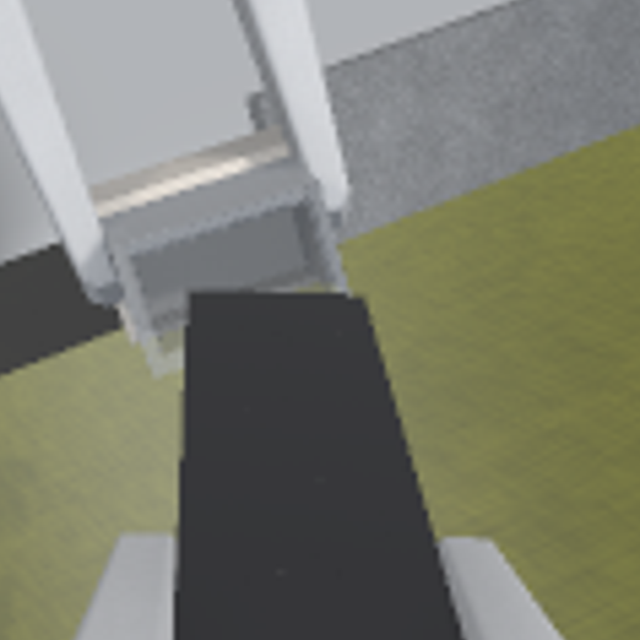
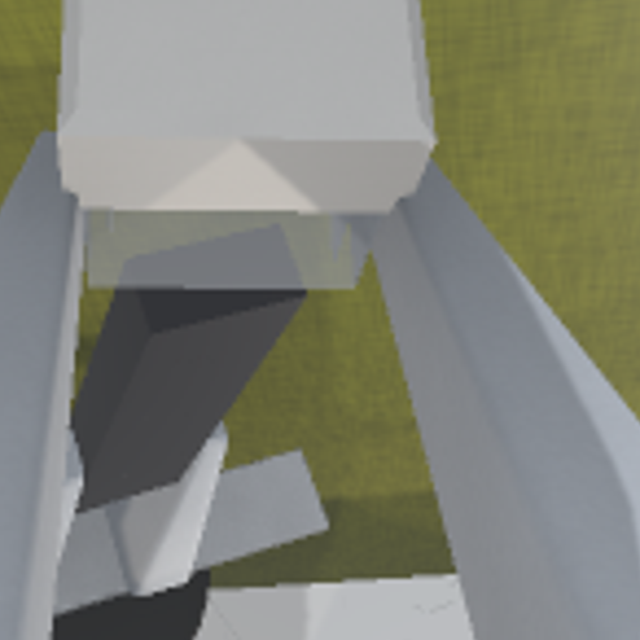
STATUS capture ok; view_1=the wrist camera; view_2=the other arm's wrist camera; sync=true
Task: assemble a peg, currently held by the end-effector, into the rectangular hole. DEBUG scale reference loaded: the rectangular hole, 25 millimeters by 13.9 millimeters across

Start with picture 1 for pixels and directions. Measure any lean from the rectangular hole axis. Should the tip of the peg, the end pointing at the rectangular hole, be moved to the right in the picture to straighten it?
No
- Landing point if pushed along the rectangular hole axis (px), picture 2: (229, 200)
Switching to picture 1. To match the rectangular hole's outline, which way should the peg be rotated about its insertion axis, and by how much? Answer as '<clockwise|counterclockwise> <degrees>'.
counterclockwise 18.0
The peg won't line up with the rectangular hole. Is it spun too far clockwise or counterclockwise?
It's spun 18.0° too far clockwise.
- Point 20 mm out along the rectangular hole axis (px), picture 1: (260, 320)
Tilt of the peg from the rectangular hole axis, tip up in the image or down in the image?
Up
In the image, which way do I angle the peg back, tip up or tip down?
Tip down
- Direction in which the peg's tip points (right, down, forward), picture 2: [0.22, -0.49, -0.85]
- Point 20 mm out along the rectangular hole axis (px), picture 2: (211, 282)
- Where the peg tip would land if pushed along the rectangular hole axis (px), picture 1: (245, 290)
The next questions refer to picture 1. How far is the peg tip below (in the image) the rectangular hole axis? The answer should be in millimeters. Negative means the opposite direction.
1.3
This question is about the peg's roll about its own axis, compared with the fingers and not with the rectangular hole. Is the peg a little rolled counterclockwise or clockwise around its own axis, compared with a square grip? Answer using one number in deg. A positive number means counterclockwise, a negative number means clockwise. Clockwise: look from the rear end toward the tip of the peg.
-0.2
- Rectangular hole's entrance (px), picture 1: (235, 281)
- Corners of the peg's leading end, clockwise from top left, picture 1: (187, 289), (364, 294), (358, 377), (186, 373)
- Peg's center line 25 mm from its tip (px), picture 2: (182, 344)
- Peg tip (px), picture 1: (274, 334)
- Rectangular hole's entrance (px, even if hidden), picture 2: (220, 213)
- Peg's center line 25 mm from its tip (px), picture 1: (282, 406)
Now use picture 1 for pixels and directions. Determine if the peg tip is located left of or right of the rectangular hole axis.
Right
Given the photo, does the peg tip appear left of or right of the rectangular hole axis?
Right
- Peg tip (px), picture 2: (217, 277)
